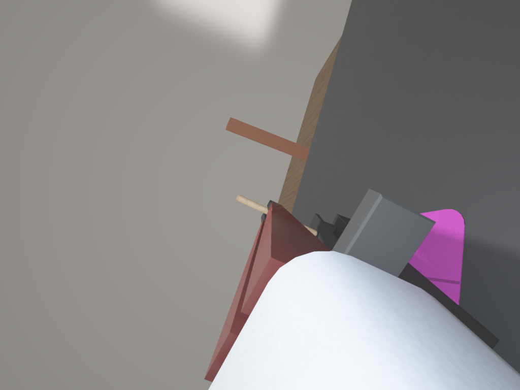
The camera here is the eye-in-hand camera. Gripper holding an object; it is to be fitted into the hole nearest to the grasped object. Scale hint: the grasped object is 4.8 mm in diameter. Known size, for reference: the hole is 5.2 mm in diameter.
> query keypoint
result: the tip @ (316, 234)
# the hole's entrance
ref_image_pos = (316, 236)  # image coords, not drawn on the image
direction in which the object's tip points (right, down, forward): [0.90, 0.43, 0.11]
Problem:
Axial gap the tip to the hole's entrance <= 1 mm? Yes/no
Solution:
yes
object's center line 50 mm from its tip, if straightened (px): (255, 212)
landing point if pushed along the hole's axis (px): (317, 234)
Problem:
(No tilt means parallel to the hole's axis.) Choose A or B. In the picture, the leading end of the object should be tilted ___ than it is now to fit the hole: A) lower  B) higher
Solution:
B
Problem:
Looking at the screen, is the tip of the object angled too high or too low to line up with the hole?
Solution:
Too low
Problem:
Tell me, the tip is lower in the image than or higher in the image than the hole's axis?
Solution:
higher
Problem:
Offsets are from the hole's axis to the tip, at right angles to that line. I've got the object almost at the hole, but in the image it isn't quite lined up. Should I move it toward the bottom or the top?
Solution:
bottom
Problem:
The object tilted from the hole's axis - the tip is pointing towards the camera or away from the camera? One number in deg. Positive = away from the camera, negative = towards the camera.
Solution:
1
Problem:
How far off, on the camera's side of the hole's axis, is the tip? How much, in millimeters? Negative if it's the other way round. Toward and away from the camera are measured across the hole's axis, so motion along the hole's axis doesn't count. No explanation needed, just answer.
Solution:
0
